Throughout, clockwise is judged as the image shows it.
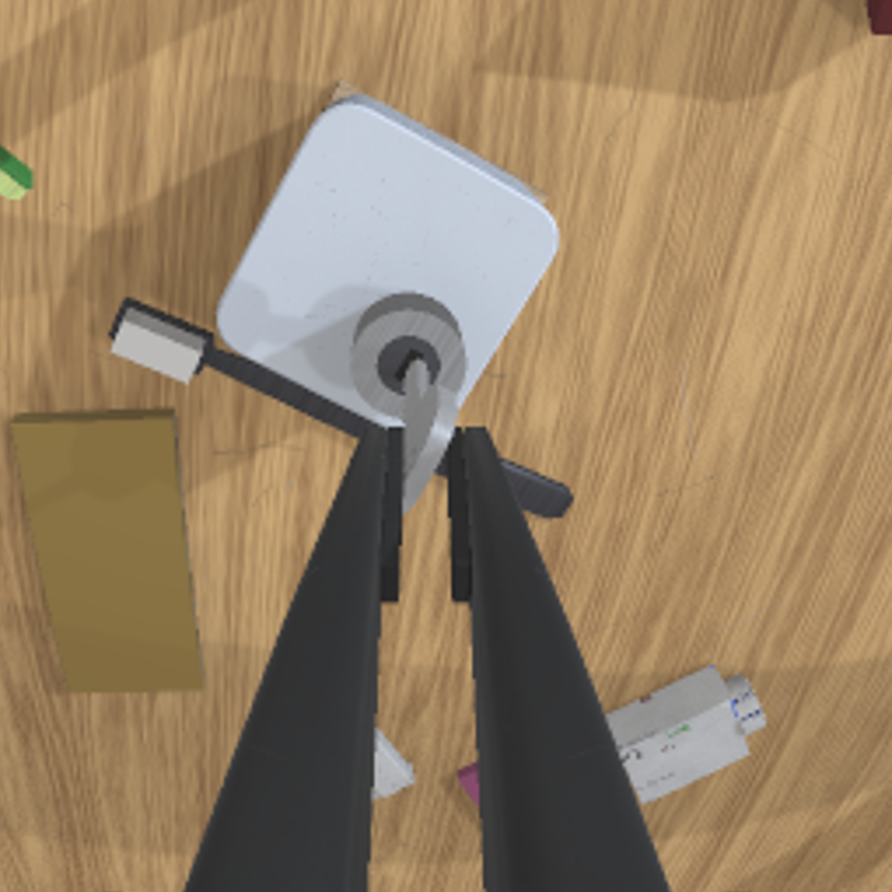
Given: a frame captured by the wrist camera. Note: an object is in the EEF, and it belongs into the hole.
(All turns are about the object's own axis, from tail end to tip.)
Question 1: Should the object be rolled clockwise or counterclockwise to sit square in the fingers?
counterclockwise
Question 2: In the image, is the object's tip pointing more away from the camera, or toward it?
away
